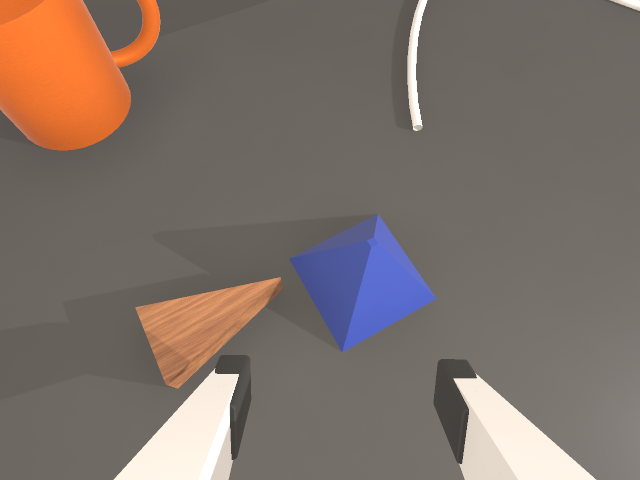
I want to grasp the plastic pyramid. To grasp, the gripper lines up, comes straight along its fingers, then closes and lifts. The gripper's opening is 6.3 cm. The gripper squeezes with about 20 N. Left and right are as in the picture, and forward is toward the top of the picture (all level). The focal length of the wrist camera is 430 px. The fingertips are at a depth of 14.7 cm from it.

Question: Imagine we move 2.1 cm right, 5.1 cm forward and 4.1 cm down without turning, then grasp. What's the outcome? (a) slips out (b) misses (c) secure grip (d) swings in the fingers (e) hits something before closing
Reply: a

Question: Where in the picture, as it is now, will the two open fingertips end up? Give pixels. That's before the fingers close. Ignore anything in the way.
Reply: (313, 277) and (444, 280)

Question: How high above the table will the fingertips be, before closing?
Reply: 2.4 cm

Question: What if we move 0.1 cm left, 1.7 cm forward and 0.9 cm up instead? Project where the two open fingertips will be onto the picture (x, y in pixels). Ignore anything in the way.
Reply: (247, 322) and (433, 326)

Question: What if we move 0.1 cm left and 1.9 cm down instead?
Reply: (255, 384) and (419, 387)

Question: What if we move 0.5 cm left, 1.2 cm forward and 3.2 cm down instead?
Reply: (250, 359) and (400, 362)
